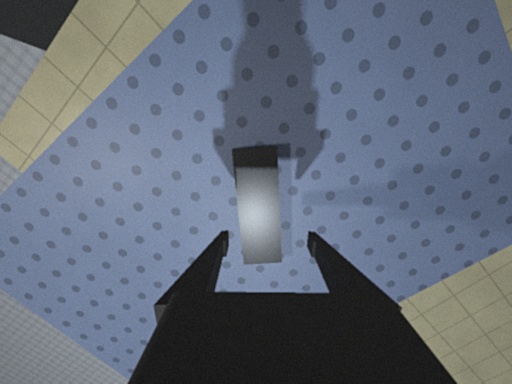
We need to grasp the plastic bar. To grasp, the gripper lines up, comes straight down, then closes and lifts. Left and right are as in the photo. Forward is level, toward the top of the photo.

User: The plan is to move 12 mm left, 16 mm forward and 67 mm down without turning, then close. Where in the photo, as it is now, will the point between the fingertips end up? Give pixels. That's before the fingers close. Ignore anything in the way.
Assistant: (253, 192)

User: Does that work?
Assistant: Yes

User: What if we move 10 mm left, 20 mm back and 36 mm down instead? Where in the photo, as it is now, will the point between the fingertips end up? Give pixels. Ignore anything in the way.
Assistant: (255, 237)

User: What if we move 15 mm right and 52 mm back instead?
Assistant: (284, 291)
